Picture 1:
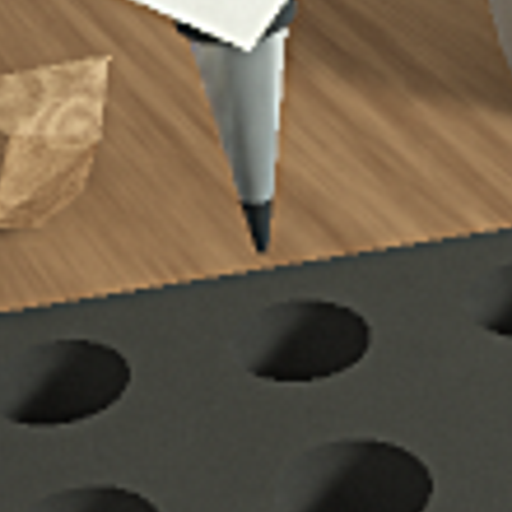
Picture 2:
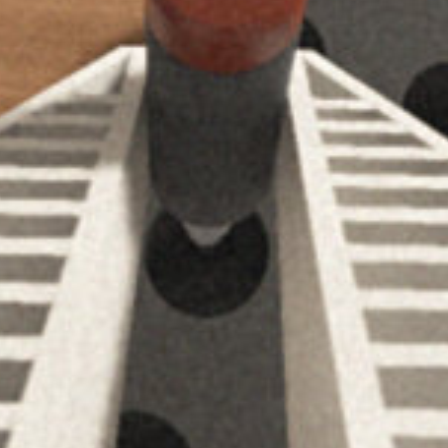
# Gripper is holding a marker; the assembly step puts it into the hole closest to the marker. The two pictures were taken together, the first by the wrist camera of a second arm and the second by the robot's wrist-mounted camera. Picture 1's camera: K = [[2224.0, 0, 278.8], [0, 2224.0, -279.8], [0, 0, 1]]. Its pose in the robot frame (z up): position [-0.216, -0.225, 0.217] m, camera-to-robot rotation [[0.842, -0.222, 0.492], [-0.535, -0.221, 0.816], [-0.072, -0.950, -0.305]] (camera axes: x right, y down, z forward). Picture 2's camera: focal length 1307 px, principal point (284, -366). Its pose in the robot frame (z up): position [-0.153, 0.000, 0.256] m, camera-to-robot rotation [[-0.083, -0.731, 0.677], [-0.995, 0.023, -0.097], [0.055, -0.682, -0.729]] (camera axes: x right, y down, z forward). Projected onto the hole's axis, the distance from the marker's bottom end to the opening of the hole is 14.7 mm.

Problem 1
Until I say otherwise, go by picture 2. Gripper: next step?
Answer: Swing the marker's tail end 2° away from the viewer, pivoting on its lower end. Move the marker 4 mm away from the viewer. Then push it straight in.
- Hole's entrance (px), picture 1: (299, 339)
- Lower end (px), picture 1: (262, 250)
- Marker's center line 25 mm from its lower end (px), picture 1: (242, 80)
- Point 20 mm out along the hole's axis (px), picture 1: (289, 206)
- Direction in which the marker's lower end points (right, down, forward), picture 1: [0.10, 0.94, 0.33]
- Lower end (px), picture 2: (205, 246)
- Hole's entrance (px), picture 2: (207, 249)
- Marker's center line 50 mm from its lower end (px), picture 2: (215, 112)
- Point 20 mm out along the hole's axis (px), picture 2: (208, 201)
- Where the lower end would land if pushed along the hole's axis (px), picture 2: (204, 279)
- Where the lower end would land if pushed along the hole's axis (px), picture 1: (270, 349)
